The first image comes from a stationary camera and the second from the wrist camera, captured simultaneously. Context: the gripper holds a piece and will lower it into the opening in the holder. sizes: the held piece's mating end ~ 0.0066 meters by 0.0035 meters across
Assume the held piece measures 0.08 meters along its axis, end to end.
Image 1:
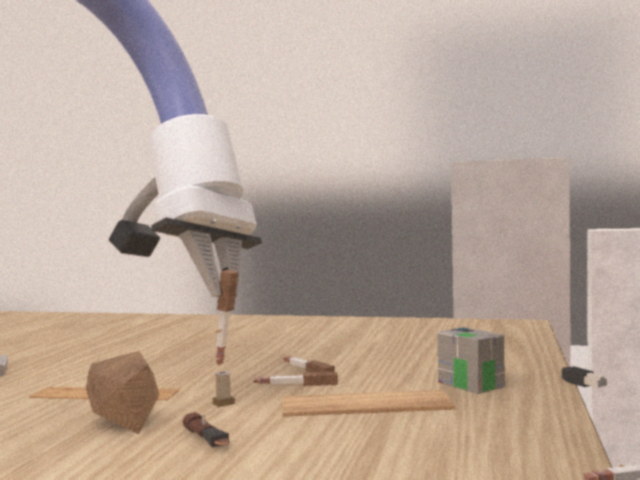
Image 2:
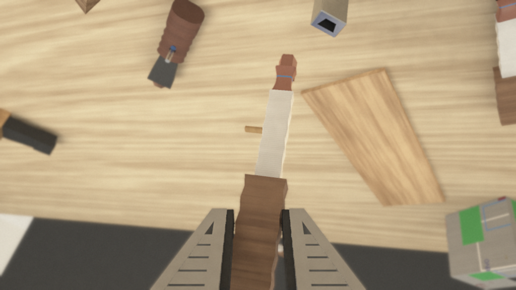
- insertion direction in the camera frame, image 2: [0.19, -0.82, 0.54]
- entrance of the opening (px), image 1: (222, 372)
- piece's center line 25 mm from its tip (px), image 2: (278, 117)
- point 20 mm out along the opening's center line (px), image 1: (221, 350)
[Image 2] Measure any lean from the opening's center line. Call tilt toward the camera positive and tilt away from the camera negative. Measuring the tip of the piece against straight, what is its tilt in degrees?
+10°
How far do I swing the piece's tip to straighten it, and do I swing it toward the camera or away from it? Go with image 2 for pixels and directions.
10°, away from the camera
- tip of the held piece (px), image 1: (219, 364)
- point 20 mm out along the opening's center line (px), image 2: (323, 64)
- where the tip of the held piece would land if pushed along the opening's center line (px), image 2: (292, 36)
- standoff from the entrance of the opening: 11 mm
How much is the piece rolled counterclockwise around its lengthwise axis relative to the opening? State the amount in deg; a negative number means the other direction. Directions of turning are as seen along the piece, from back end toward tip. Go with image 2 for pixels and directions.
30
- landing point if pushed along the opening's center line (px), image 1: (219, 377)
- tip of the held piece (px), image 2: (288, 56)
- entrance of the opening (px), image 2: (328, 24)
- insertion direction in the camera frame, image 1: [0.03, 1.00, 0.06]
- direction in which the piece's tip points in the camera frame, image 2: [0.17, -0.91, 0.39]
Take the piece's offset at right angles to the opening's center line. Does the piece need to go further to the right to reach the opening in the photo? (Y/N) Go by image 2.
Y
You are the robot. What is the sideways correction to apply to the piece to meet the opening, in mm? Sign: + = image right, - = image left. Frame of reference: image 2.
+12 mm
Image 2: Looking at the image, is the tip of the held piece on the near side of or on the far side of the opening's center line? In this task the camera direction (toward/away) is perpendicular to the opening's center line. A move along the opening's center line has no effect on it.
far side
